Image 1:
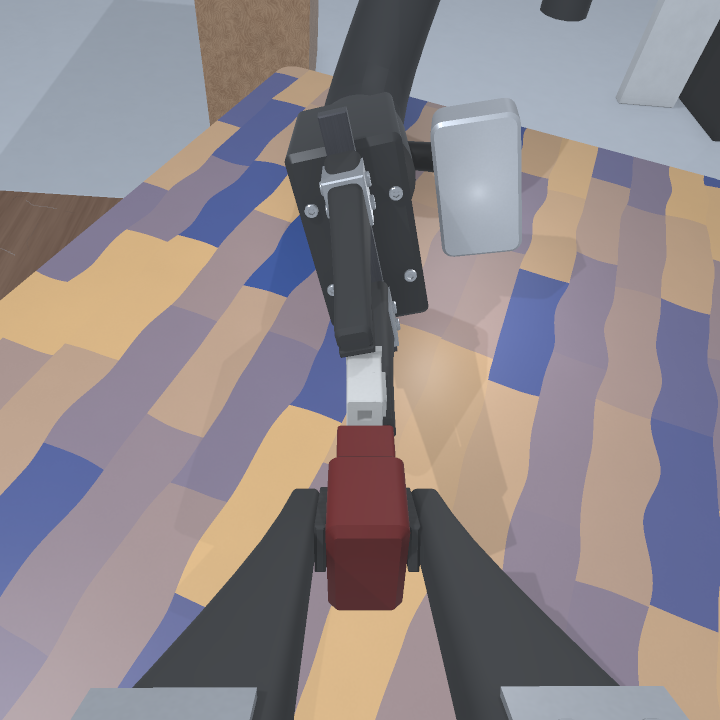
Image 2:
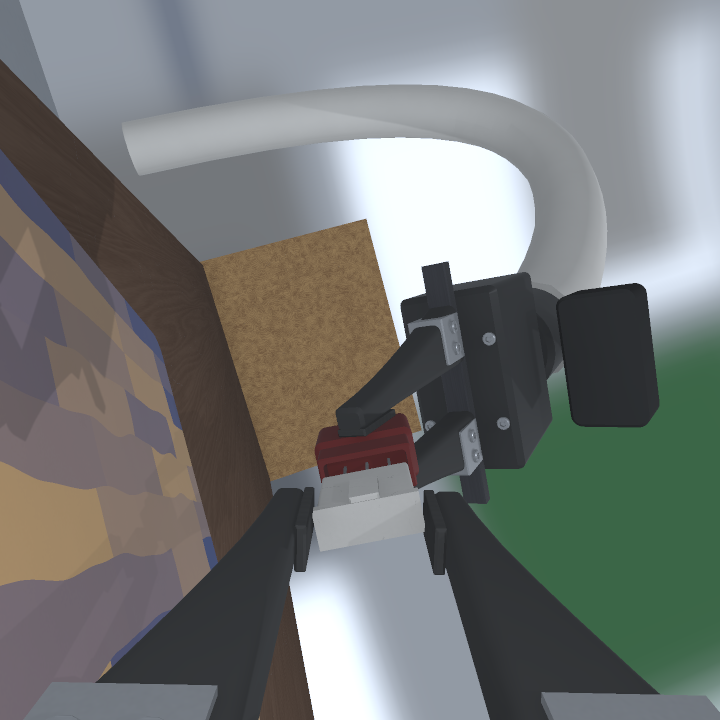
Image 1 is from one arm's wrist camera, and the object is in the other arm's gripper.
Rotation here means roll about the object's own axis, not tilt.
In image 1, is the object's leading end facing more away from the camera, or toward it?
Toward
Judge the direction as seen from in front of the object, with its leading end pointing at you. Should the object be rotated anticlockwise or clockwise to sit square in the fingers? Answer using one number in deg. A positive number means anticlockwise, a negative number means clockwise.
12.7
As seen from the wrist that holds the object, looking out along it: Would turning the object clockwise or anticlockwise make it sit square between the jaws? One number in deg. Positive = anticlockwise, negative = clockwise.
-12.7
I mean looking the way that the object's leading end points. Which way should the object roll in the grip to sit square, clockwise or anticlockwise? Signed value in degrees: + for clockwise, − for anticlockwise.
12.7
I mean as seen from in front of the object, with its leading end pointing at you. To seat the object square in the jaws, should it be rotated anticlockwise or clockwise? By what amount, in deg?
Anticlockwise, 12.7 degrees
